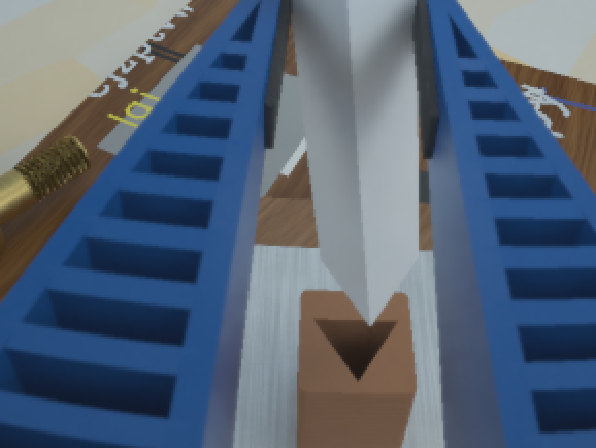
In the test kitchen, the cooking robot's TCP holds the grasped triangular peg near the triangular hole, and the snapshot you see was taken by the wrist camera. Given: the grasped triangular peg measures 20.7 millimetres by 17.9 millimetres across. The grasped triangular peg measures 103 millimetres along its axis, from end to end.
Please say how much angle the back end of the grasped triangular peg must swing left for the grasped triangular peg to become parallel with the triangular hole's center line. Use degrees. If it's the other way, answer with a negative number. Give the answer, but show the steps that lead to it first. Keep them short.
Bottom at (369, 280)
50 mm back along its center line: (357, 95)
If it were straight, that would be at (395, 95)
The difference has a component of 37.7 px left
At about 6.0 px/mm, that's 37.7 / 6.0 = 6.3 mm
Its back end leans asin(6.3 / 50) = 7° that way, so its bottom points right
Final answer: -7

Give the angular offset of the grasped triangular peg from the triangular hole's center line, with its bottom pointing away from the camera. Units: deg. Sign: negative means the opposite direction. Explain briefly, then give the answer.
If it were straight, the grasped triangular peg would be seen about 38° from end-on
It's seen about 38° from end-on
Its back end leans 38 - 38 = 0°
Final answer: 0

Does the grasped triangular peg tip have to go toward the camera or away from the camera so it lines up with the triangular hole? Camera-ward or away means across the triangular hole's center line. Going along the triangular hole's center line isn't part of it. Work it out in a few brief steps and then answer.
Bottom at (369, 280), triangular hole at (356, 340)
Gap along the axis ≈ 34.2 mm
Pushed straight in, it lands at (357, 366)
Its miss has a component of 25.9 px toward the camera
Scale that way ≈ 3.37 px/mm
Offset = 25.9 / 3.37 = 7.7 mm
Final answer: away
